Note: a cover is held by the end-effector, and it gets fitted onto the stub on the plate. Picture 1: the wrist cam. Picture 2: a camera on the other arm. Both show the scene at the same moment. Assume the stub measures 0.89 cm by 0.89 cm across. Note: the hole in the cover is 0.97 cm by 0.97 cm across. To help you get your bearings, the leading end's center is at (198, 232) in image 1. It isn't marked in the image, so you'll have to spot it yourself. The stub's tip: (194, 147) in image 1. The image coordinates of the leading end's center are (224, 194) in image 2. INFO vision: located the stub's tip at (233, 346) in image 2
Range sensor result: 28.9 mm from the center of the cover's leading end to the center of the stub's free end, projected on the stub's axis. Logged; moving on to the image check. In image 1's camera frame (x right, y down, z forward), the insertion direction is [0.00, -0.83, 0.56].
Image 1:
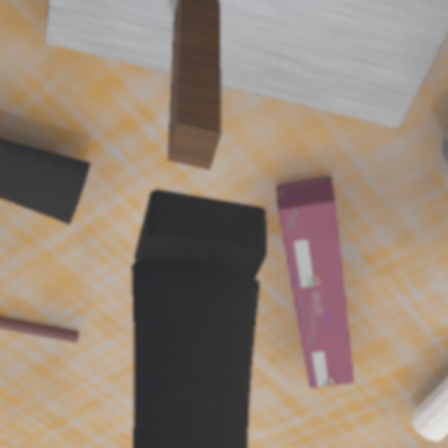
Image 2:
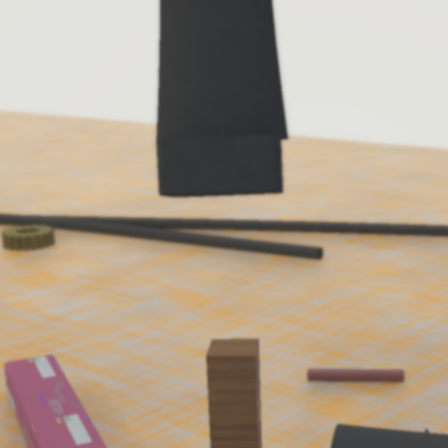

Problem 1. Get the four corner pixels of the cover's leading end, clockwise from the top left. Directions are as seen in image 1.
(151, 186), (268, 206), (238, 272), (133, 256)

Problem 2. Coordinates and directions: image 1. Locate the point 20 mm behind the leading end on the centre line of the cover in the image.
(194, 331)

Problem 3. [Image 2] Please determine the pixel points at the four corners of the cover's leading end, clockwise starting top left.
(157, 196), (281, 191), (284, 193), (174, 198)

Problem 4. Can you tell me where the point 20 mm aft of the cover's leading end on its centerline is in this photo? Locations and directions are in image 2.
(219, 75)

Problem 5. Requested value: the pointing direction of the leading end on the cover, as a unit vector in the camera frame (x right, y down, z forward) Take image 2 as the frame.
[0.04, 1.00, 0.09]

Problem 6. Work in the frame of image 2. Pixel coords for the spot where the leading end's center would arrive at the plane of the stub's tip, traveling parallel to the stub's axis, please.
(230, 354)

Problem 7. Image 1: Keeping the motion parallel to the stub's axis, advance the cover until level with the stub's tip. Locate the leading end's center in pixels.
(199, 131)

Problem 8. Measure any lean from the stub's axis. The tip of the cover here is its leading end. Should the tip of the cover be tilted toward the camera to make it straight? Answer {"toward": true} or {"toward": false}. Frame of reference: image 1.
{"toward": false}

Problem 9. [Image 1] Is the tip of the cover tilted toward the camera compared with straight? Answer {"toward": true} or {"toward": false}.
{"toward": true}

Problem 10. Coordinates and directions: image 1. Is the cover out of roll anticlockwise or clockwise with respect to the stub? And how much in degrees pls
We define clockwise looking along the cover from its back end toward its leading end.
Anticlockwise, 2 degrees

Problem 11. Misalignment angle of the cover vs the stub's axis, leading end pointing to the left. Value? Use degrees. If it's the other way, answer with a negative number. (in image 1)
-1

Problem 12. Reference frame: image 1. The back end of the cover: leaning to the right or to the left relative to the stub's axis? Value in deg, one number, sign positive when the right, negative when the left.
-1

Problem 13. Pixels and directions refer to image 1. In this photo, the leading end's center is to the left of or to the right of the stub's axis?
Right

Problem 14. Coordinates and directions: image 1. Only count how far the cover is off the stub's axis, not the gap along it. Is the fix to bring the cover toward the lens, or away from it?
Away from the lens, 4 mm.

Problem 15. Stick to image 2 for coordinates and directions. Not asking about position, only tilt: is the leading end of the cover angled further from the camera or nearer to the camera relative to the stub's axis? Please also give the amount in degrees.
Nearer, 12 degrees
